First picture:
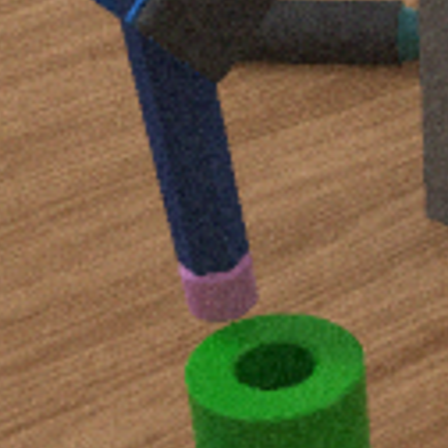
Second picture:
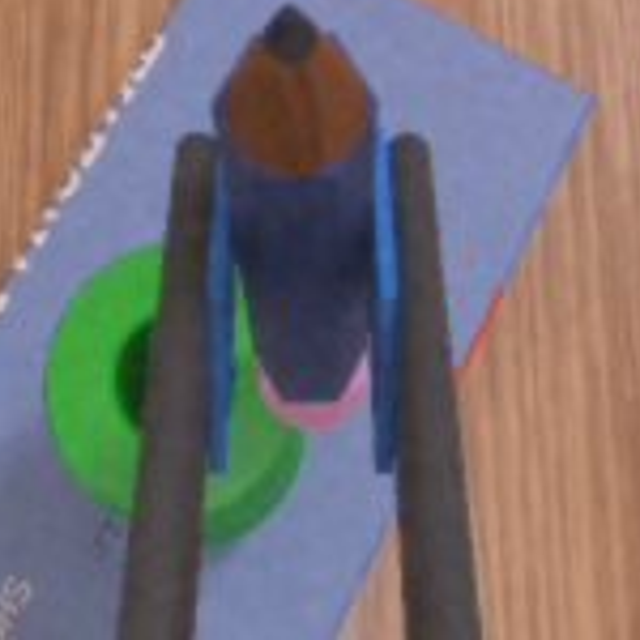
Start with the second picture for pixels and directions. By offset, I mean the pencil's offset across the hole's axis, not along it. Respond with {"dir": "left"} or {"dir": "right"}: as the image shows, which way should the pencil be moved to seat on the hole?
{"dir": "left"}
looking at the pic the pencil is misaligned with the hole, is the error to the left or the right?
to the right
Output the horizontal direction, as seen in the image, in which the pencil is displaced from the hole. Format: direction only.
right
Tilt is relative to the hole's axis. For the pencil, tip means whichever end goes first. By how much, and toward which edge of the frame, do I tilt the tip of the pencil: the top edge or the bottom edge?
5° toward the top edge
